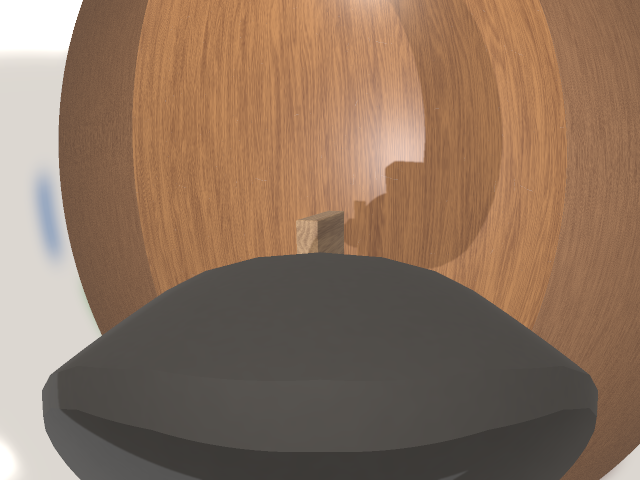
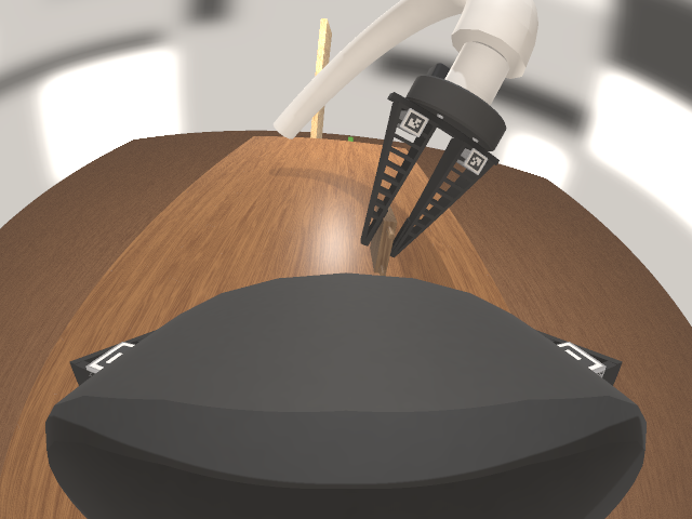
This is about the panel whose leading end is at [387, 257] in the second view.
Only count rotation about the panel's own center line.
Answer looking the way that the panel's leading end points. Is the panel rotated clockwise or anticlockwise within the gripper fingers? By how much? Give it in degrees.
19 degrees clockwise

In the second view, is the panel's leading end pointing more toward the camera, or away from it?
toward

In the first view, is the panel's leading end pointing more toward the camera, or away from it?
away

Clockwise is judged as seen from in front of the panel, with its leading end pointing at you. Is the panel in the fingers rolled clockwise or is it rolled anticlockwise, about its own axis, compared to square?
anticlockwise

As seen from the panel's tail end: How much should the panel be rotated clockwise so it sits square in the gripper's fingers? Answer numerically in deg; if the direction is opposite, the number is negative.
-19
